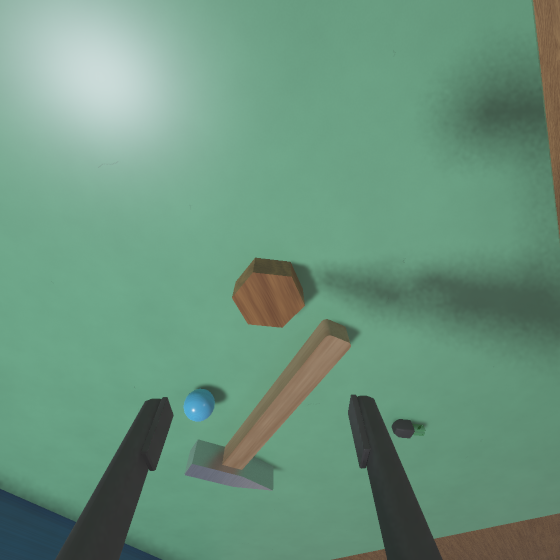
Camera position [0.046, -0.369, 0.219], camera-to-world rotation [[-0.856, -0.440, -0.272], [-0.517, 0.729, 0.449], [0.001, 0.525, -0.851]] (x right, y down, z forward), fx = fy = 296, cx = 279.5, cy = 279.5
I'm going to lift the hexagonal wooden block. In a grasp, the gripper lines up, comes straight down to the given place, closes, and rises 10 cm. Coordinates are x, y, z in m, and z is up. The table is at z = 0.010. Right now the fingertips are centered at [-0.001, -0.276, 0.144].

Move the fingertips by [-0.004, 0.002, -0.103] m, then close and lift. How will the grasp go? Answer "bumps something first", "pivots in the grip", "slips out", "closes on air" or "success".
closes on air

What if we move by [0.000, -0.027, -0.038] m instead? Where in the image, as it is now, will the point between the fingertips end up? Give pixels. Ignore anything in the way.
[292, 302]

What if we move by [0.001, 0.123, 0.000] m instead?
[155, 517]

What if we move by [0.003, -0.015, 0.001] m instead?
[271, 383]

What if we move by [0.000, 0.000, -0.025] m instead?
[262, 358]
